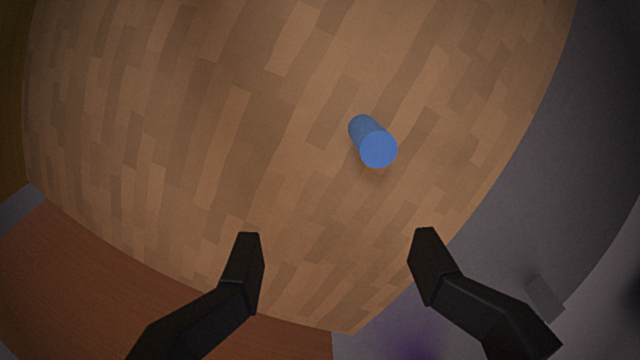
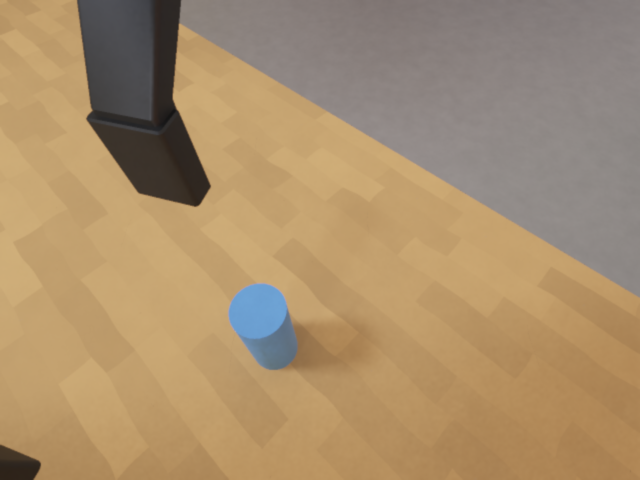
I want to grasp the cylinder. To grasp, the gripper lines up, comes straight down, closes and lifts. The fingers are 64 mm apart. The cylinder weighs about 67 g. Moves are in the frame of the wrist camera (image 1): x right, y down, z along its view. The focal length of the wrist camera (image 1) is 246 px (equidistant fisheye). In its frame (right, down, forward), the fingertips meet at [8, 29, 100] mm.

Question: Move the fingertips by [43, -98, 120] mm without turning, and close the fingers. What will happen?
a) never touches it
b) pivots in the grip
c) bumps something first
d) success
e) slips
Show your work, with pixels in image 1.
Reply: Open fingertips: [340, 105] and [406, 108]
Their height above the table: 51 mm
Way in: clear.
Between the pads: nothing. They close 8 mm to the side of it.
Answer: a
